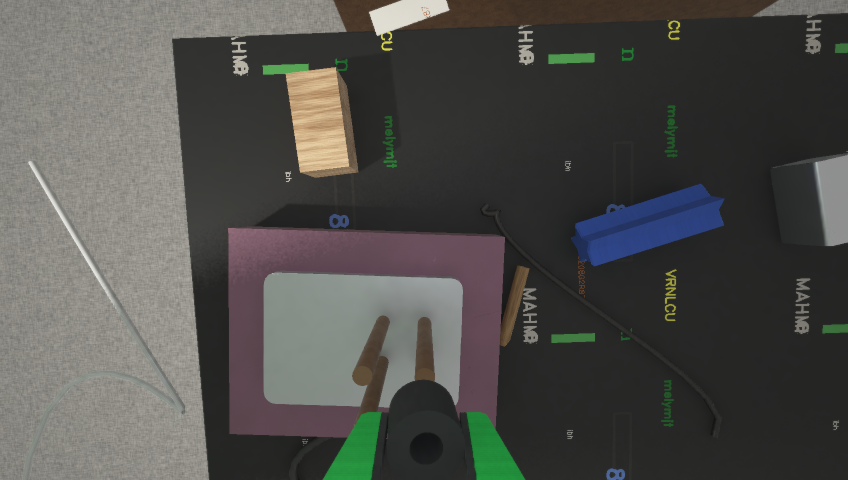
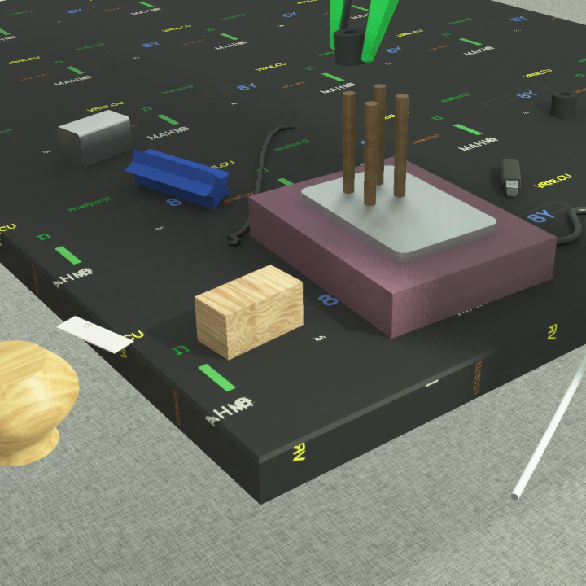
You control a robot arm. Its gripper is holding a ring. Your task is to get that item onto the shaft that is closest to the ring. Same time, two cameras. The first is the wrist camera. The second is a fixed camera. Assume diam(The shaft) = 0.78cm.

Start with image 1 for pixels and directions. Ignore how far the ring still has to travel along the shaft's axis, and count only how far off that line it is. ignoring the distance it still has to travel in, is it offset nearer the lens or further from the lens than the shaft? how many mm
further from the lens, 1 mm
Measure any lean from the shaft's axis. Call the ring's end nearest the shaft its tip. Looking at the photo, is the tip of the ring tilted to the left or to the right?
To the left.
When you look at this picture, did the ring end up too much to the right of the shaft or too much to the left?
left
